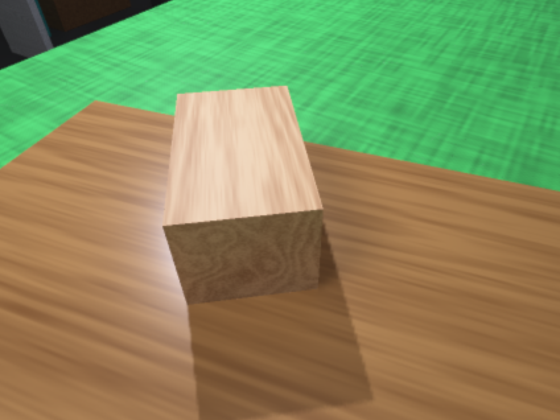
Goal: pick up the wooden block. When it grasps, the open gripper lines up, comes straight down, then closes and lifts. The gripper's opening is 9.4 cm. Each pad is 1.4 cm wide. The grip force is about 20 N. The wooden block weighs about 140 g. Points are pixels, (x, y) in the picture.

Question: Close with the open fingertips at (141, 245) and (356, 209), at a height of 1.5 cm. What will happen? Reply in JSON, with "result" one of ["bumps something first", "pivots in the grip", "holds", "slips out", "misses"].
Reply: {"result": "holds"}
